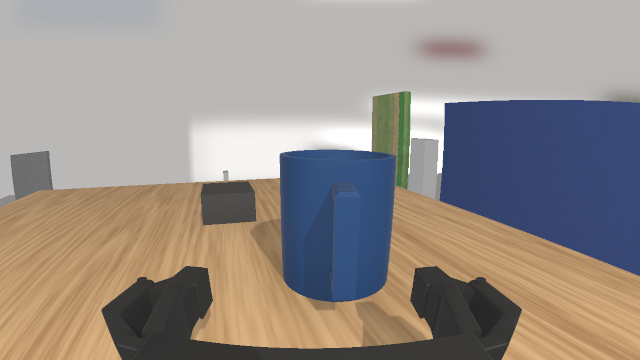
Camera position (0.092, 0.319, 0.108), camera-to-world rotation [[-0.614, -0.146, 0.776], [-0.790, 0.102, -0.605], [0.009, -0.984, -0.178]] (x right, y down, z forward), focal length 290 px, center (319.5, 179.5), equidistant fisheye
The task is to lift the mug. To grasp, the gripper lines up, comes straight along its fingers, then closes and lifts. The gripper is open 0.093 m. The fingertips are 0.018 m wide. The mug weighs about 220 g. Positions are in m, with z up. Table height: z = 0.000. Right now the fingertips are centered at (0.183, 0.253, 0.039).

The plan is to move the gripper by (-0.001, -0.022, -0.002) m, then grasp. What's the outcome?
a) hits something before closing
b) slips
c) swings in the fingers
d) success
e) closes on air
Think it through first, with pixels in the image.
Open fingertips: (254, 277) and (436, 273)
Their height above the table: 0.036 m
Way in: clear.
Between the pads: nothing. They close 0.005 m short of it.
Answer: e
